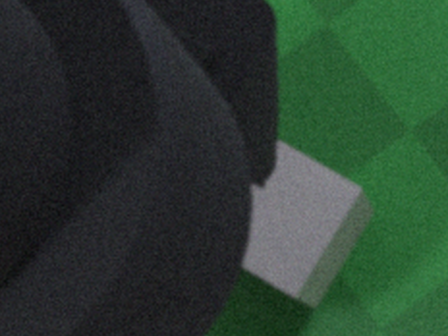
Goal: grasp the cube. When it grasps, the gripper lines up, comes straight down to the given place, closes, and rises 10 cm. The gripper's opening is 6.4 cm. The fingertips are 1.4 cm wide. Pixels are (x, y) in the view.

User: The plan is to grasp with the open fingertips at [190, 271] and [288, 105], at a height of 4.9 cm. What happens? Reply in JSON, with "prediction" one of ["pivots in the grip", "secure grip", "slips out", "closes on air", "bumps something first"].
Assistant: {"prediction": "closes on air"}
